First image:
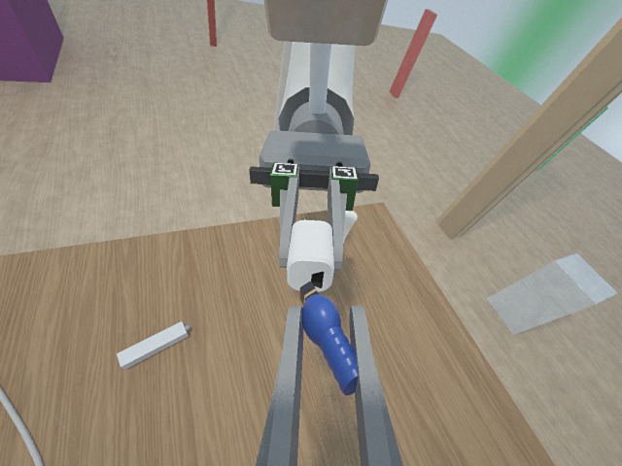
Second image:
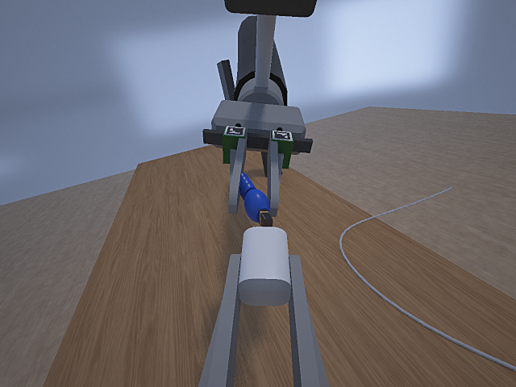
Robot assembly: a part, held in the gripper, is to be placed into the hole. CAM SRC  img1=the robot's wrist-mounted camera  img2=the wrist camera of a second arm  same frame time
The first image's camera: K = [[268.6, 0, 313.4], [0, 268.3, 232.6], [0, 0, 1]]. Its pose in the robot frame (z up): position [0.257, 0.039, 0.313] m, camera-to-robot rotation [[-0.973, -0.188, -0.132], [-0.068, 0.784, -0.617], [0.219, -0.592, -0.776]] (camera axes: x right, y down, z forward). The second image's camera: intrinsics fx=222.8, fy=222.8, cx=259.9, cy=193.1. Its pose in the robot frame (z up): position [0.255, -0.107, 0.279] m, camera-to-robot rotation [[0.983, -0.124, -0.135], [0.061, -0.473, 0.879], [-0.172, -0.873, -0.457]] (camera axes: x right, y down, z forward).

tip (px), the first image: (305, 291)
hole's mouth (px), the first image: (317, 279)
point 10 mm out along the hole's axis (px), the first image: (316, 298)
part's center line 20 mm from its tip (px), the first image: (326, 330)
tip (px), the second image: (268, 224)
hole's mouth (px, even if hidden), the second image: (258, 242)
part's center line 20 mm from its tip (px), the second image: (253, 200)
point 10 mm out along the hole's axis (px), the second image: (259, 227)
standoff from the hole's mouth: 9.1 mm
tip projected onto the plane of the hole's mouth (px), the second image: (268, 238)
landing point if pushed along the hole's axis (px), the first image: (306, 274)
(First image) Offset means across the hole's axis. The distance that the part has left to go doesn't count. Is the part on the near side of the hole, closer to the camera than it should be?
Yes
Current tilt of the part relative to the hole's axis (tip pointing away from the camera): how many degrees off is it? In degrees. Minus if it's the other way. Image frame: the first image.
+1
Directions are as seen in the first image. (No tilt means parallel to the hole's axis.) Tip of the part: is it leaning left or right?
Left.
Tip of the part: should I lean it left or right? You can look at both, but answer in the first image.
Right.
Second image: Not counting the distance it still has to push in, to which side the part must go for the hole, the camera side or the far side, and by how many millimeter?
To the far side, 3.2 mm.
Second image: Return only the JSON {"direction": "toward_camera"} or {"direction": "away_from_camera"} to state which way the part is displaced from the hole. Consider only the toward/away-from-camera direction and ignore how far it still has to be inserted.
{"direction": "toward_camera"}
